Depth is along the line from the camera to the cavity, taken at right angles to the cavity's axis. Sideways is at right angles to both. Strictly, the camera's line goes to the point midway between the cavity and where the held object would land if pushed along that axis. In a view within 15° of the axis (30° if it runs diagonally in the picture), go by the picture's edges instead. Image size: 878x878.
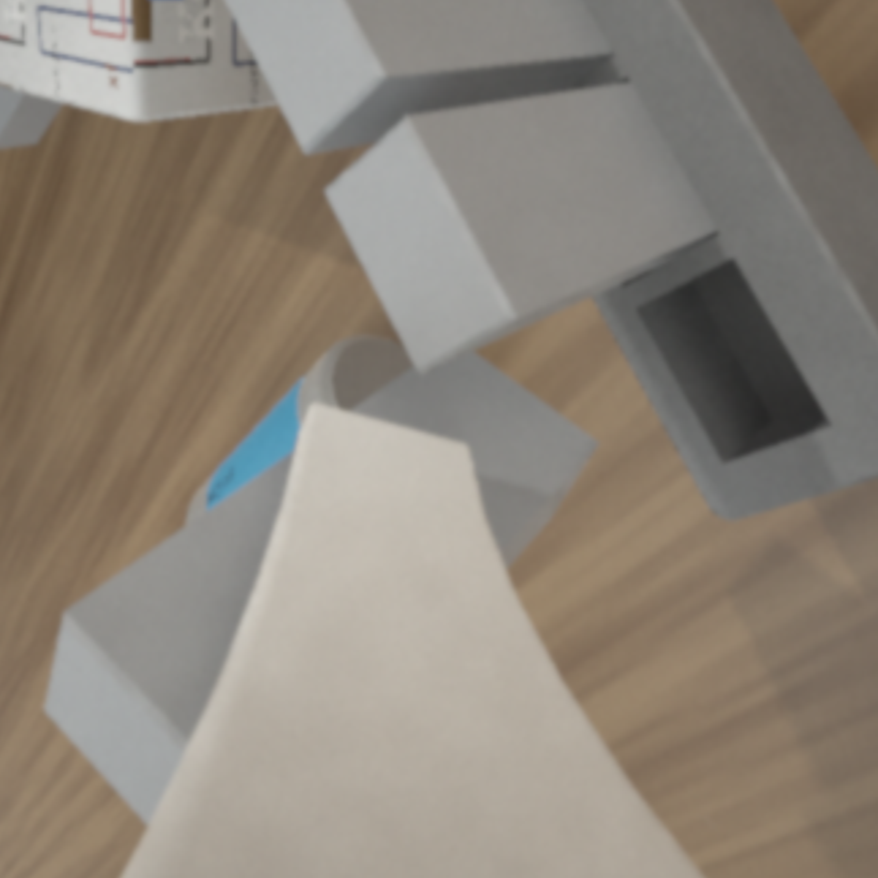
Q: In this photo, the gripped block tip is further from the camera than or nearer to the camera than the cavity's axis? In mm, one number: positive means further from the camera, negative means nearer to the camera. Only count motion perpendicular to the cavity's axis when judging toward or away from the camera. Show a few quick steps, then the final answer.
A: Tip at [504, 426], cavity at [727, 363]
Gap along the axis ≈ 20.3 mm
Pushed straight in, it lands at [585, 380]
Its miss has a component of 126.0 px further from the camera
Scale that way ≈ 6.44 px/mm
Offset = 126.0 / 6.44 = 19.6 mm
Answer: 19.6
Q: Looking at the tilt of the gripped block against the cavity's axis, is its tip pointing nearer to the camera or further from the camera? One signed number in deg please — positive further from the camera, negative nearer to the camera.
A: 1
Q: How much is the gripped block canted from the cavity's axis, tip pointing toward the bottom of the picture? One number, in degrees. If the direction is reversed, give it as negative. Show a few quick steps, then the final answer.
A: Tip at [504, 426]
50 mm back along its center line: [234, 671]
If it were straight, that would be at [188, 607]
The difference has a component of 78.5 px toward the bottom of the picture
At about 11.51 px/mm, that's 78.5 / 11.51 = 6.8 mm
Its tail end leans asin(6.8 / 50) = 8° that way, so its tip points toward the top of the picture
Answer: -8
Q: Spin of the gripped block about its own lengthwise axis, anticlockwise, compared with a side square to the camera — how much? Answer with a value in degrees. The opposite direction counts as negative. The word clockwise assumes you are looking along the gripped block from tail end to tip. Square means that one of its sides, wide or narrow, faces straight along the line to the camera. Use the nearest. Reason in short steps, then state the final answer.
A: Across its tip, its midline runs from [440, 378] to [572, 477]
Square to the camera, that would run from [449, 366] to [561, 489]
So it's rolled about 14° anticlockwise
Answer: 14
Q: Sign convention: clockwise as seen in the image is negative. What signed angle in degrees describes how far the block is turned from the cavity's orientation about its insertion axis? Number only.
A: 27
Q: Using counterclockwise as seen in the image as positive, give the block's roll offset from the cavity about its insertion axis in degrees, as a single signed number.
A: 27
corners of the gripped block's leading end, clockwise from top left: [458, 341], [595, 441], [550, 511], [424, 413]
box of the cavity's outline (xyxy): [635, 257, 832, 464]
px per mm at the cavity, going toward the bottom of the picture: 8.2
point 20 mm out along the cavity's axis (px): [655, 413]
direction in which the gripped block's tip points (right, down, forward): [0.59, -0.33, 0.74]
